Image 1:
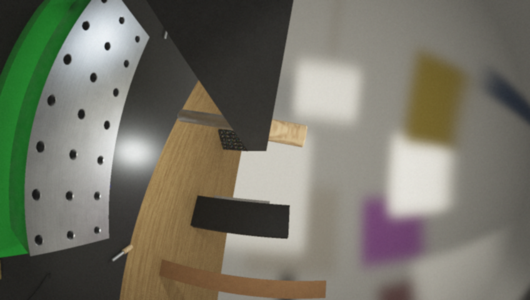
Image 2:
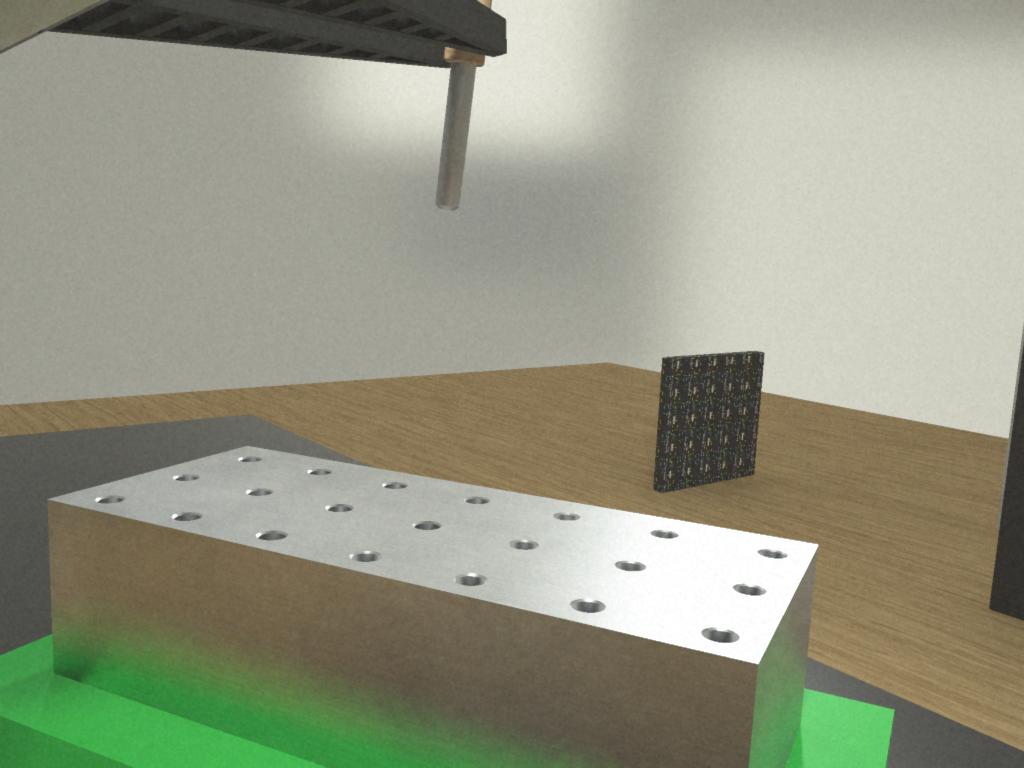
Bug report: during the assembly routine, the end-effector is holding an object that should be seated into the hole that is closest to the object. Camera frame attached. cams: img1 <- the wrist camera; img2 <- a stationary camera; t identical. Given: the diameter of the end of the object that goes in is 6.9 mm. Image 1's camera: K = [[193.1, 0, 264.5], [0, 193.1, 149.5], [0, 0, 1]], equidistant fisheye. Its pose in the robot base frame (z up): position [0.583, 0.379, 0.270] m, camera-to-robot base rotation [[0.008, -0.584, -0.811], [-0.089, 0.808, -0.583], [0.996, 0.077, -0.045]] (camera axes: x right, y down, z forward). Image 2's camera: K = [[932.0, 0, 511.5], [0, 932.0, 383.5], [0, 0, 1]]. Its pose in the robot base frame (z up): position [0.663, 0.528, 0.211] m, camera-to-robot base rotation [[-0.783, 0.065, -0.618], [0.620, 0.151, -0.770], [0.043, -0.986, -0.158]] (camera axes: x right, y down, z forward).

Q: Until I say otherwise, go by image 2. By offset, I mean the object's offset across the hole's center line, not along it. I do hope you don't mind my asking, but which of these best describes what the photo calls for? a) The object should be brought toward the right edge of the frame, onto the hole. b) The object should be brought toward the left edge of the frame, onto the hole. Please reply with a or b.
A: b

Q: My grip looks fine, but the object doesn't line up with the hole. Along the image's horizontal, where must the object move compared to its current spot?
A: To the left of it.

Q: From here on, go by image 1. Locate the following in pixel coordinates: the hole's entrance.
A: (81, 114)

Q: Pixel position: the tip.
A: (179, 115)

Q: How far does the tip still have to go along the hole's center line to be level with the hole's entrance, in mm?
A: 89.5 mm

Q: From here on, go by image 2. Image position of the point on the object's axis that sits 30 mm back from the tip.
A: (459, 97)

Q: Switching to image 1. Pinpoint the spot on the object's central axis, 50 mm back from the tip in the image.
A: (268, 129)

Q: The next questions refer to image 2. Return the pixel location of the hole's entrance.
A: (427, 525)

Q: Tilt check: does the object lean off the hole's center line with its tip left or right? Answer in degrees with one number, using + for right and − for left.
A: -5

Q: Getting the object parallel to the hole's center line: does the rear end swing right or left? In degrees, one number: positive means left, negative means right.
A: 5

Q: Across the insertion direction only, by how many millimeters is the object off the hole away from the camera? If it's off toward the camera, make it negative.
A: +6.1 mm

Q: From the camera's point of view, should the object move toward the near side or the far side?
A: Toward the near side.

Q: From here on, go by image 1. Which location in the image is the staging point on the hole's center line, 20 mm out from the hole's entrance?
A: (95, 113)

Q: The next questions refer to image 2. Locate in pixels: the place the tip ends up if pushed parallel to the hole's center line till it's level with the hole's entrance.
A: (437, 519)

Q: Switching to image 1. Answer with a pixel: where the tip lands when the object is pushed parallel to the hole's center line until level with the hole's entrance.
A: (87, 116)

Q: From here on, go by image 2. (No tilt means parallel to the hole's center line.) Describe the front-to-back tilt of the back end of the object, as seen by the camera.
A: Leaning toward the camera

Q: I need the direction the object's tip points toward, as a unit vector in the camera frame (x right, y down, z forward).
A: [-0.13, 0.96, 0.24]

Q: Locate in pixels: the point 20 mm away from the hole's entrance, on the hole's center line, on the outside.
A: (429, 457)

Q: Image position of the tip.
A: (446, 209)

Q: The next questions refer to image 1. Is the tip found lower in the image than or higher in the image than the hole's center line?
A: Lower

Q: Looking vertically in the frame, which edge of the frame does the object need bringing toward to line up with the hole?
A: The top edge

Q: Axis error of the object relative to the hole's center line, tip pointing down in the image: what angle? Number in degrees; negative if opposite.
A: -6
